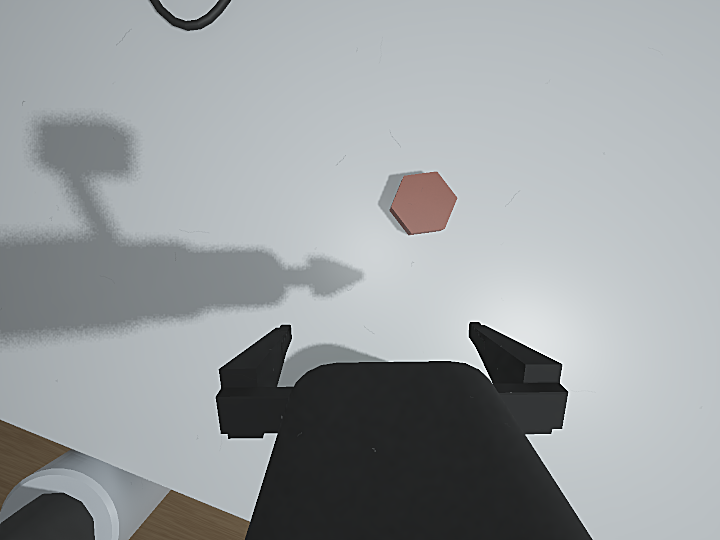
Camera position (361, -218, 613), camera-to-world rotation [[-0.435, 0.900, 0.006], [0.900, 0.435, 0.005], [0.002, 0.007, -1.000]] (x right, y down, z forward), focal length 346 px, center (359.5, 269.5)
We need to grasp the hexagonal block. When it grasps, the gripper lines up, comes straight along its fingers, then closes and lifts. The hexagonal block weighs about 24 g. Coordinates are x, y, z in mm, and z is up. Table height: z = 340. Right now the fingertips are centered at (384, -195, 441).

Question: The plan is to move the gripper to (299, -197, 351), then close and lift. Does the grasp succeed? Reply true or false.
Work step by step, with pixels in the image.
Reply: Open fingertips: (360, 206) and (477, 204)
Their height above the table: 11 mm
Way in: clear.
The fingers overlap it by 6 mm from their tips.
Width at the pads: 48 mm
Once gripped, the pads press on it about 10° from head-on.
Weight: about 24 g
Center of mass: (422, 204)
The pads can hold that.
Answer: true

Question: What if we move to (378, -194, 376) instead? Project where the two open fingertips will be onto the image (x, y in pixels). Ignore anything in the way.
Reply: (315, 307) and (444, 305)

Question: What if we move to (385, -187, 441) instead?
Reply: (303, 340) and (480, 337)

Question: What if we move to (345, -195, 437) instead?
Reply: (327, 260) and (500, 257)

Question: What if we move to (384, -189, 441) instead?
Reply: (301, 336) and (478, 334)
